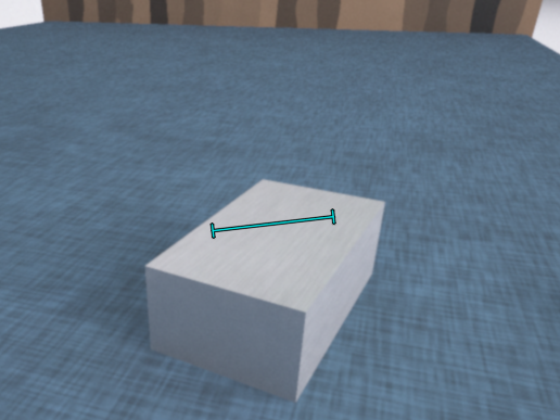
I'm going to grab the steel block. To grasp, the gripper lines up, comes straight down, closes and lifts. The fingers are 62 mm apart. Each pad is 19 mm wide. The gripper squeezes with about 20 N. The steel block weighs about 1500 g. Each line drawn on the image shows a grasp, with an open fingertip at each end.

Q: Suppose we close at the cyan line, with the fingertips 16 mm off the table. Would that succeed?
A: No.
